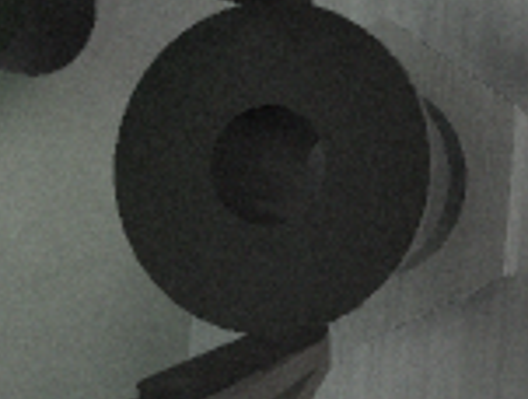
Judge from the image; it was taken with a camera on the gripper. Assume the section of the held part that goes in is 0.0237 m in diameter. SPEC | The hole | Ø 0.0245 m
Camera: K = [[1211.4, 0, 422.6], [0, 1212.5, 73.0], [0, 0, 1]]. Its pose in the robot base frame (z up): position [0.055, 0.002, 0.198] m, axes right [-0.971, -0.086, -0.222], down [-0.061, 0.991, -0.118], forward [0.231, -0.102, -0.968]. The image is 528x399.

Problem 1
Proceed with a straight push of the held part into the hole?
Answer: Yes. It's lined up and straight, so push it straight in.
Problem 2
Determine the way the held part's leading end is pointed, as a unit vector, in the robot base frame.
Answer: [0.00, 0.00, -1.00]
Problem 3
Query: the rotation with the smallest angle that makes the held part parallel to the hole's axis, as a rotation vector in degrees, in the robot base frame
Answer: [0, 0, 0]
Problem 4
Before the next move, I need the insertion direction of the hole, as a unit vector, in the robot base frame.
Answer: [0.00, 0.00, -1.00]
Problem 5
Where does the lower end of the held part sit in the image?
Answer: [351, 176]
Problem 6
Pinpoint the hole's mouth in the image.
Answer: [369, 178]
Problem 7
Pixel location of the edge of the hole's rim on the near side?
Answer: [465, 191]
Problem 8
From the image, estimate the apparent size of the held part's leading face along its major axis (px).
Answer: 201 px
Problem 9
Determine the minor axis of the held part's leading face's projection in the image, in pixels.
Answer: 191 px
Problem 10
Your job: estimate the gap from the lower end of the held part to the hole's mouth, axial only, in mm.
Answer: 7.0 mm
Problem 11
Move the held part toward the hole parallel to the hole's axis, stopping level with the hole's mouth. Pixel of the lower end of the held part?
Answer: [366, 178]
